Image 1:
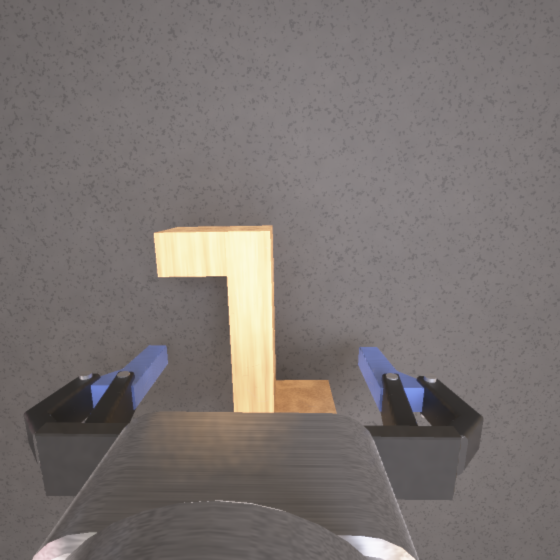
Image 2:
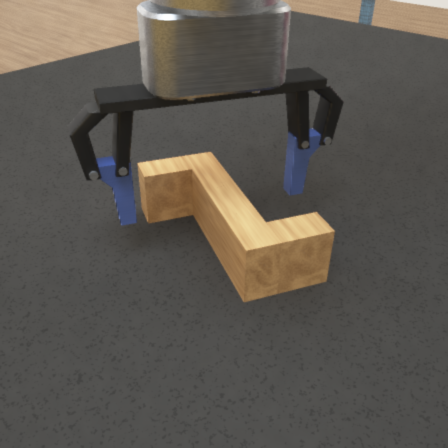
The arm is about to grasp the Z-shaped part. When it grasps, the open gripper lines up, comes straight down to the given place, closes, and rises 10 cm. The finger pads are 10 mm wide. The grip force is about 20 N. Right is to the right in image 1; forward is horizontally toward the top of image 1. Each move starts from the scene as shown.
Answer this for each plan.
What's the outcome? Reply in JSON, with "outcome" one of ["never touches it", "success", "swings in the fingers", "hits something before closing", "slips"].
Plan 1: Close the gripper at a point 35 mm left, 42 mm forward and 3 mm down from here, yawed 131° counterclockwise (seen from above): {"outcome": "hits something before closing"}
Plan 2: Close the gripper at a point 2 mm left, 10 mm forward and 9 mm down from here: {"outcome": "success"}
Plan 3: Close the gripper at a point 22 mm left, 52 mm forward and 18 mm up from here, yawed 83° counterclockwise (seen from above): {"outcome": "never touches it"}
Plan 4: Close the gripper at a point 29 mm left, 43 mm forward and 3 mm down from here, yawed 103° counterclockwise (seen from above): {"outcome": "hits something before closing"}
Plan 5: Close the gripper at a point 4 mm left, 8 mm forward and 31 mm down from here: {"outcome": "hits something before closing"}
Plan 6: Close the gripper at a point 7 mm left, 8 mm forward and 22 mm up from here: {"outcome": "never touches it"}
